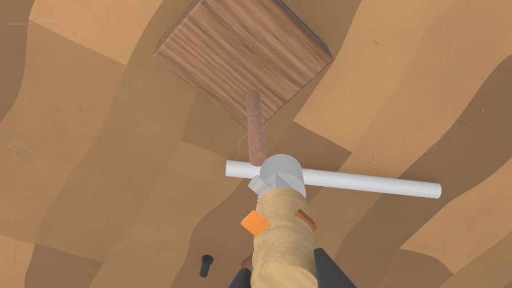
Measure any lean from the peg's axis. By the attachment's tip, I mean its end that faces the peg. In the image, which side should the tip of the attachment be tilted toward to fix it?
Left
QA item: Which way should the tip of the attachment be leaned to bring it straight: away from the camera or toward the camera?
The tip should be leaned 15° toward the camera.
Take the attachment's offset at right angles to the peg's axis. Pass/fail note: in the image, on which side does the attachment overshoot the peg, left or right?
Right
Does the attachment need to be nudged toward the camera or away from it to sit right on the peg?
Toward it
